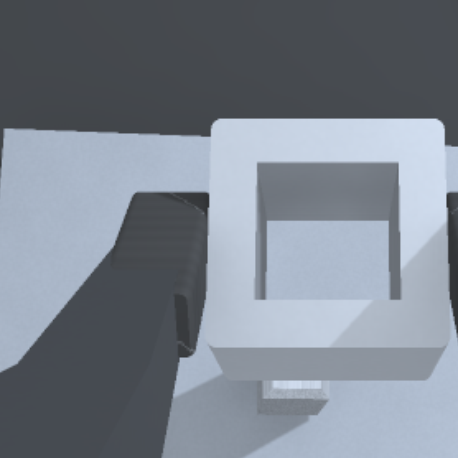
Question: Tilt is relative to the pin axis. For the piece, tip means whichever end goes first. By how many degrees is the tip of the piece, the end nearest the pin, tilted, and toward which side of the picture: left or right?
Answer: 6° to the right
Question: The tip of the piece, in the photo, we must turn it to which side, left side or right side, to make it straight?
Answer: left
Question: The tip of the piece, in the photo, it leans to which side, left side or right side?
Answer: right
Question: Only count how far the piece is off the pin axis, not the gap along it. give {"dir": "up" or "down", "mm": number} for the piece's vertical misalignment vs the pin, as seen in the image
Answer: {"dir": "down", "mm": 2.5}
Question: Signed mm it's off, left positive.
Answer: 2.4 mm
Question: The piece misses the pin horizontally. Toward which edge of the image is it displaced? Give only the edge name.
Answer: left
